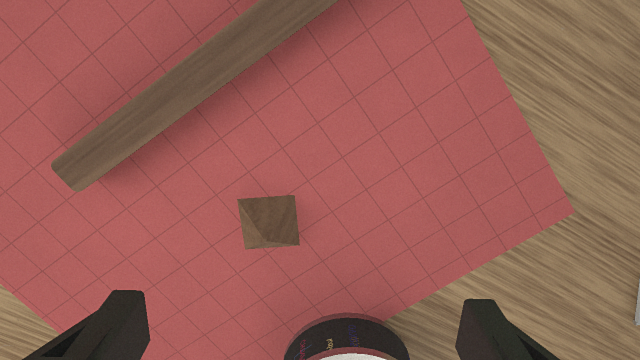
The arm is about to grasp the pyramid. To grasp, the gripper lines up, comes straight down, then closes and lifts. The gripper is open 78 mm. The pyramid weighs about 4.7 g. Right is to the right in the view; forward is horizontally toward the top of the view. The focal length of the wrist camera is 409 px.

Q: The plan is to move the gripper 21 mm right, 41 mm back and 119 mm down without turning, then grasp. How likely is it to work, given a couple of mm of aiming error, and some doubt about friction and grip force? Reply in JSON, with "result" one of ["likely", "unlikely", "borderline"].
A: {"result": "unlikely"}
